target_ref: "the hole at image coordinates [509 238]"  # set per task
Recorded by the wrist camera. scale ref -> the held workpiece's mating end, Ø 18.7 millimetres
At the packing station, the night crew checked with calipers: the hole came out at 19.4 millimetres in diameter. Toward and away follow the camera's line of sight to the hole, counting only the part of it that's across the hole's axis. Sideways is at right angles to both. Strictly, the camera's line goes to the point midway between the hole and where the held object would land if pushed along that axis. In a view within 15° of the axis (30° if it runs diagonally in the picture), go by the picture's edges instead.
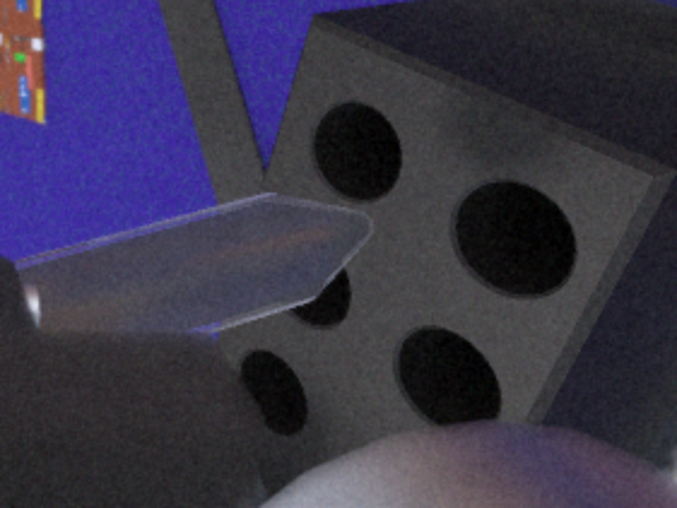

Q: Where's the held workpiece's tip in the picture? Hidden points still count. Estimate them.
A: x=363, y=224

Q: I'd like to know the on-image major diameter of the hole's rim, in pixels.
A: 128 px

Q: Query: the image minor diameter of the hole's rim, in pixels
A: 103 px

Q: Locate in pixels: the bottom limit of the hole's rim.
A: x=535, y=294

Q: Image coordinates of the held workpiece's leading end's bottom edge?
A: x=369, y=237

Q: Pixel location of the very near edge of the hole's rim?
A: x=566, y=224

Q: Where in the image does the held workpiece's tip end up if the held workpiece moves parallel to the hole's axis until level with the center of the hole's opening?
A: x=443, y=202

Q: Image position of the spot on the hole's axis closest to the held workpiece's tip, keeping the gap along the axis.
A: x=428, y=264

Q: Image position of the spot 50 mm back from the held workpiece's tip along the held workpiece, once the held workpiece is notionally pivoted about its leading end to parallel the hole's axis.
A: x=129, y=288

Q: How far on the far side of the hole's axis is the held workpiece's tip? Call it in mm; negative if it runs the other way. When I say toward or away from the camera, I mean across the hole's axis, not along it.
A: 8

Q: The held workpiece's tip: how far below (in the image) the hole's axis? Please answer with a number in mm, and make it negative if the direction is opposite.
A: -9

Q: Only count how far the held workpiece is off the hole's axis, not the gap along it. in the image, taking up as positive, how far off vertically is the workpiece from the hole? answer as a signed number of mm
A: +9 mm

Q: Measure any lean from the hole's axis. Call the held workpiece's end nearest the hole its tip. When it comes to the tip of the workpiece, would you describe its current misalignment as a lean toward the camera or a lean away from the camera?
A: Toward

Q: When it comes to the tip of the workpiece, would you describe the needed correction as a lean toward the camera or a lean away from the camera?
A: Away

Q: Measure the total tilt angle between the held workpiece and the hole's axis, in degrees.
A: 8.0°
